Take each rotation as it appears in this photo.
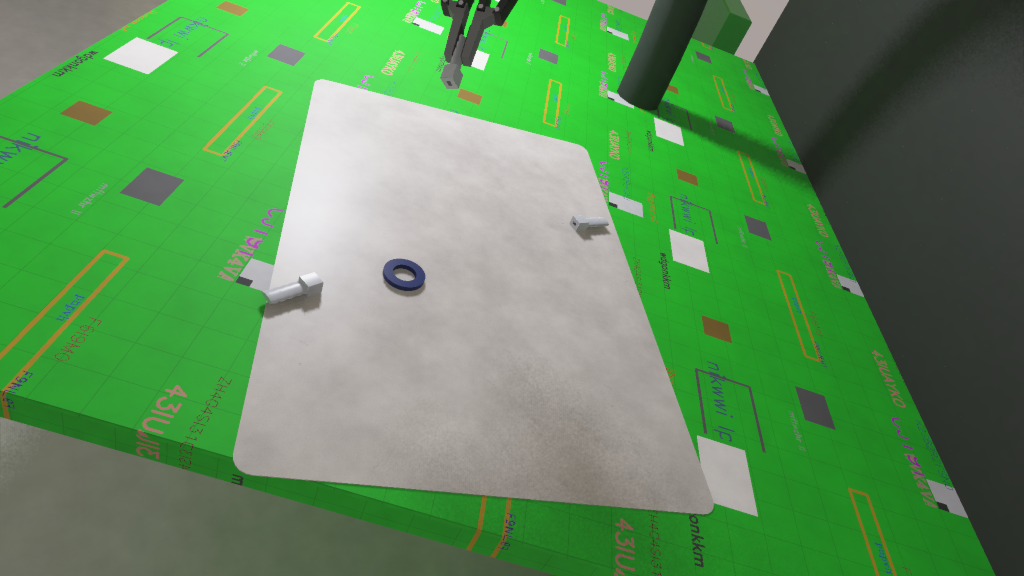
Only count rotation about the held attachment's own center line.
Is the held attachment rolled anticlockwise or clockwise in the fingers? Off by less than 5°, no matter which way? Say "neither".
anticlockwise
